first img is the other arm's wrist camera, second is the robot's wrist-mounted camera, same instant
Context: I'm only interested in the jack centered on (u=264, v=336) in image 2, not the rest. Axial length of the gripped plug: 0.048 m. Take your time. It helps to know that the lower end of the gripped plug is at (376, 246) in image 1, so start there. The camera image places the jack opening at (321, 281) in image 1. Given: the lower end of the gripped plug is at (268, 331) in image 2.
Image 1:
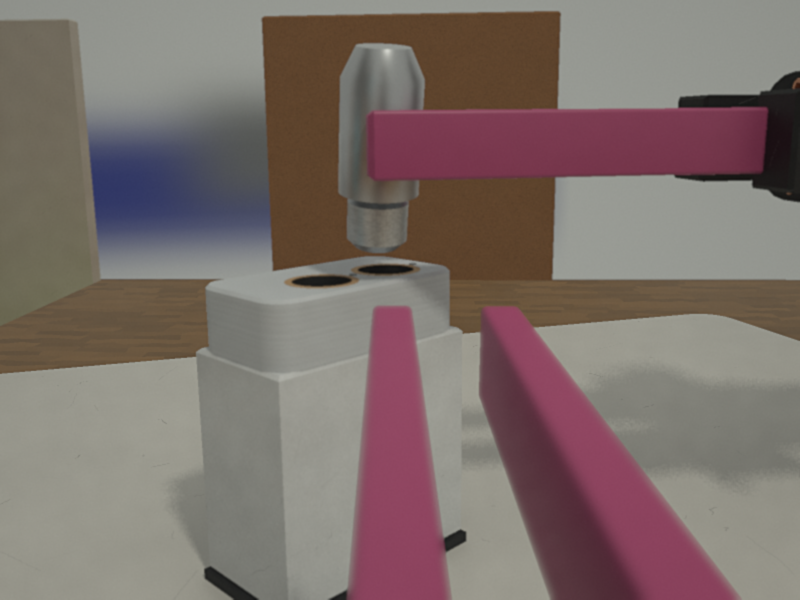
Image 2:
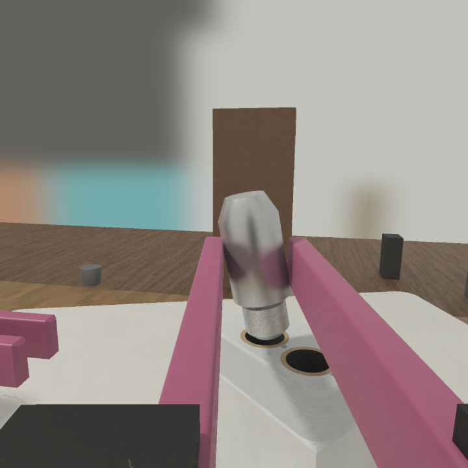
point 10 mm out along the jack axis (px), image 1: (320, 241)
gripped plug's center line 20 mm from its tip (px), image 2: (259, 278)
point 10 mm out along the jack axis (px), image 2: (265, 311)
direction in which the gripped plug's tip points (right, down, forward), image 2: [0.18, 0.96, 0.22]
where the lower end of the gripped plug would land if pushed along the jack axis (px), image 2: (268, 354)
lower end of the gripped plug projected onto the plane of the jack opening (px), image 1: (377, 279)

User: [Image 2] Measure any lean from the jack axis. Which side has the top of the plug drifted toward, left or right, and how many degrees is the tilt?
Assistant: Left, 10.7°

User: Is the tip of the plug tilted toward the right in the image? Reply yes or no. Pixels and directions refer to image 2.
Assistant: yes

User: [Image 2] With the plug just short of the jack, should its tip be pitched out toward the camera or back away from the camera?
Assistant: Out toward the camera

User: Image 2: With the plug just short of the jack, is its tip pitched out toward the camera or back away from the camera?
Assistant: Back away from the camera

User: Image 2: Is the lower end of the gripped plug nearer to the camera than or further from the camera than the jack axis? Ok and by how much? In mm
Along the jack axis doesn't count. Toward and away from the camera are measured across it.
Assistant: 14 mm nearer
